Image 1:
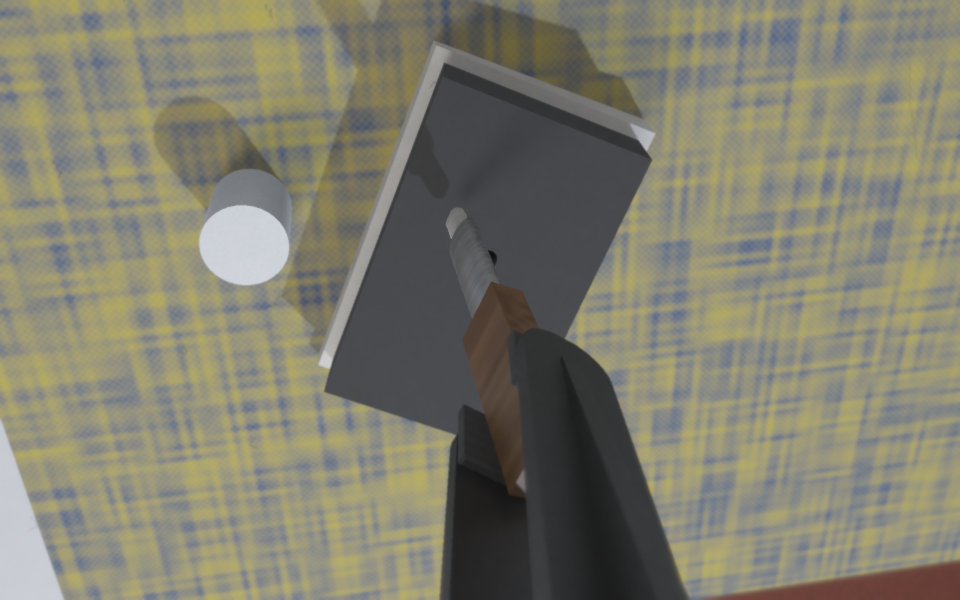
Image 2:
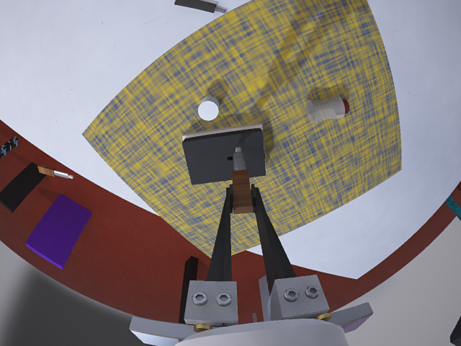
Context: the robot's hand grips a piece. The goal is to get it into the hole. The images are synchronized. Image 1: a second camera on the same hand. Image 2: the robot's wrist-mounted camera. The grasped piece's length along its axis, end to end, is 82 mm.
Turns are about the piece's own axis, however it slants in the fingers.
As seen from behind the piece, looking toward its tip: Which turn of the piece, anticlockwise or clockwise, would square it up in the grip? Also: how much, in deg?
6° clockwise

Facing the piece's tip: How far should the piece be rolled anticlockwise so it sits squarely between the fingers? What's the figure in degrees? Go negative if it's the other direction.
6
